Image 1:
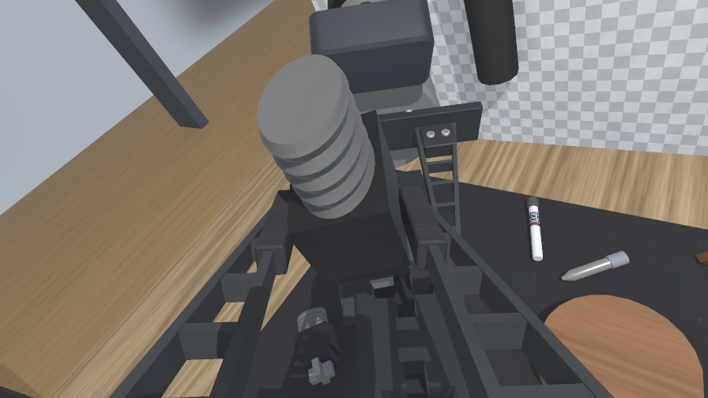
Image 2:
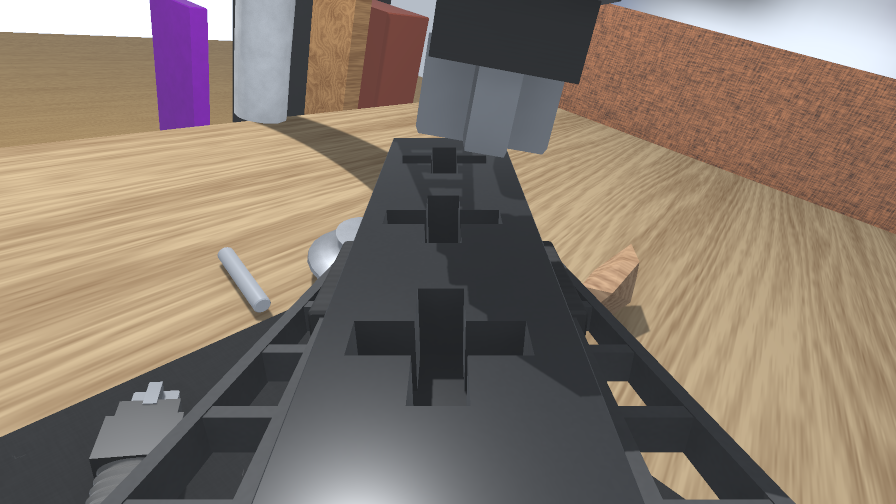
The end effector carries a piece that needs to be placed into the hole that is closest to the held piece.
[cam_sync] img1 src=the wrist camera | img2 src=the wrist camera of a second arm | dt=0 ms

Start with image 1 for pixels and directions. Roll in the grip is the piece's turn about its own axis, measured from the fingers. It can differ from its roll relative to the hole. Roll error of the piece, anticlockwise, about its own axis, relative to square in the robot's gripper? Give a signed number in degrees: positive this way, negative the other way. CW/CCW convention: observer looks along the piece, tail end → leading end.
0.9
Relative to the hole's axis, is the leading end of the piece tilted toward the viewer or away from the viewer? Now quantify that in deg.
Away, 3.6°
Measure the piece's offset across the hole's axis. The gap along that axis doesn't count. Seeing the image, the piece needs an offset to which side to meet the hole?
The right
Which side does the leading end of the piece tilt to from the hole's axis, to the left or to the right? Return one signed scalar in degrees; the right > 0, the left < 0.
9.8
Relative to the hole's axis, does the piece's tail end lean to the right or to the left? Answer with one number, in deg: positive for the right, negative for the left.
-9.8
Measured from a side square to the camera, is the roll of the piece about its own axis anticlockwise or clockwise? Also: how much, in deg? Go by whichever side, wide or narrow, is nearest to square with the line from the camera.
Clockwise, 18.0°
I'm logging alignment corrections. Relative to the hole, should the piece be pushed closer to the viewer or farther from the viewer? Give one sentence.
It should be pushed closer to the viewer.
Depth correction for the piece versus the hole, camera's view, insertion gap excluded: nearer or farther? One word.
nearer
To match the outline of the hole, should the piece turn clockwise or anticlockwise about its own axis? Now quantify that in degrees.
0.0°
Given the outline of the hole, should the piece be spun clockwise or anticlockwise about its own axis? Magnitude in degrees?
0.0°
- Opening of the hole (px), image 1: x=403, y=287
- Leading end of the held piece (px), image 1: x=381, y=258
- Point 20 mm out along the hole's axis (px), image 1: x=401, y=257
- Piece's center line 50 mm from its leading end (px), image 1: x=332, y=161
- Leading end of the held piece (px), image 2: x=479, y=140
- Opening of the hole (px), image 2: x=442, y=216
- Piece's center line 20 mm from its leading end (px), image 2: x=504, y=17
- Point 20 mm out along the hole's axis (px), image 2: x=442, y=115
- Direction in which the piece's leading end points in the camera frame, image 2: [-0.17, 0.90, 0.41]
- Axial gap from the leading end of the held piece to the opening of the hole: 16.2 mm
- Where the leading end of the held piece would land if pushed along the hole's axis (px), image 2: x=476, y=222
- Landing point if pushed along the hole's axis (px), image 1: x=385, y=282
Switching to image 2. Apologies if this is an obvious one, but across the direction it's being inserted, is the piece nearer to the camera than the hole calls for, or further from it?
nearer
